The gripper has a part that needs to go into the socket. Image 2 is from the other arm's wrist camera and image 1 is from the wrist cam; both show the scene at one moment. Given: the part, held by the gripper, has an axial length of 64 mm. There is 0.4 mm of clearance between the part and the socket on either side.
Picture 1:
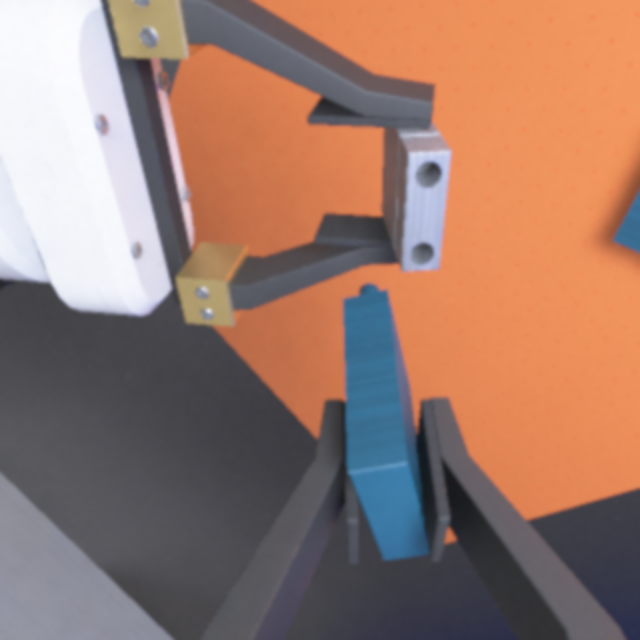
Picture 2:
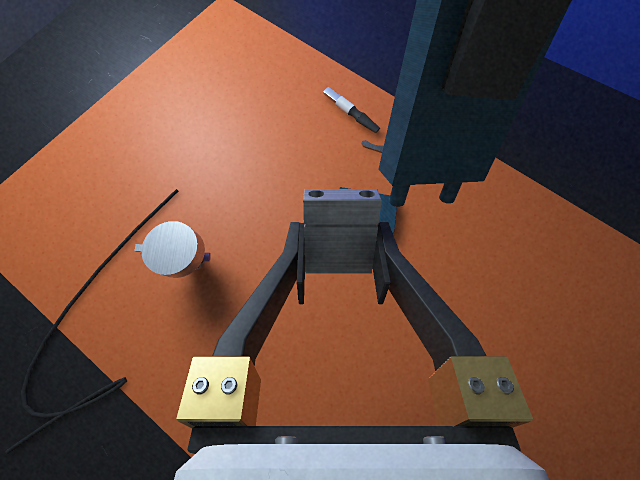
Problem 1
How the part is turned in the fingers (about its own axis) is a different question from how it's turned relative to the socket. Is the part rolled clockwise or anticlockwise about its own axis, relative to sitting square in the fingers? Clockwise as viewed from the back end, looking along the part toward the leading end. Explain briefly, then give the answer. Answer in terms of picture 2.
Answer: Across its leading end, its midline runs from (389, 204) to (452, 200)
Square in the fingers, that would run from (386, 199) to (456, 204)
So it's rolled about 13° anticlockwise
Answer: Anticlockwise

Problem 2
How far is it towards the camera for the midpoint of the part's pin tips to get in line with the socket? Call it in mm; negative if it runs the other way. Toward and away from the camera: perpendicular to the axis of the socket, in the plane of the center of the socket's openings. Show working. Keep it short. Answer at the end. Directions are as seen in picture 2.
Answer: Picture 2: leading end at (421, 201), socket at (341, 193)
Picture 1: leading end at (376, 320), socket at (425, 216)
Let g be the gap along the axis, d the offset away from picture 2's camera, and s the offset to the right in picture 2
s ≈ 30.2 mm
In picture 2 it looks -1.8 mm out along the axis: 0.9 g + 0.43 d - 0.06 s = -1.8
In picture 1 it looks -23.5 mm across the axis (right is positive): 0.76 d - 0.65 s = -23.5
Solving: g = 2.4 mm, d = -5.1 mm
Answer: -5.1

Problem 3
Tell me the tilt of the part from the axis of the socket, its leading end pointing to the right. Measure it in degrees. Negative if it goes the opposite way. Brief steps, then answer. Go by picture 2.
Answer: Leading end at (421, 201)
30 mm back along its center line: (451, 117)
If it were straight, that would be at (441, 114)
The difference has a component of 9.9 px to the right
At about 3.48 px/mm, that's 9.9 / 3.48 = 2.8 mm
Its back end leans asin(2.8 / 30) = 5° that way, so its leading end points to the left
Answer: -5

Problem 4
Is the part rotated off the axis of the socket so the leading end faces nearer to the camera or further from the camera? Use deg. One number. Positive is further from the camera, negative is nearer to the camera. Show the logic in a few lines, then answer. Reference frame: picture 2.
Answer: Leading end at (421, 201)
30 mm back along its center line: (451, 117)
If it were straight, that would be at (441, 114)
The difference has a component of 1.5 px nearer to the camera
At about 0.81 px/mm, that's 1.5 / 0.81 = 1.9 mm
Its back end leans asin(1.9 / 30) = 4° that way, so its leading end points further from the camera
Answer: +4

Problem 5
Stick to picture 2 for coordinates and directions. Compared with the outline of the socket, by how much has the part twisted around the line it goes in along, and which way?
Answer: Anticlockwise, 13°.

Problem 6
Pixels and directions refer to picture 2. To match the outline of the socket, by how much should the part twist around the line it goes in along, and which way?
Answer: Clockwise, 13°.
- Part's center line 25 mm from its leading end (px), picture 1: (382, 383)
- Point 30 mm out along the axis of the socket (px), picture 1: (453, 277)
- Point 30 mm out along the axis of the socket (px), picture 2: (345, 114)
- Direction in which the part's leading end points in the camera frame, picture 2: [-0.08, 0.78, 0.63]
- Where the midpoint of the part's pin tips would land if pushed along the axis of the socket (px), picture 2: (420, 207)
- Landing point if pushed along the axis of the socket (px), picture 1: (375, 315)
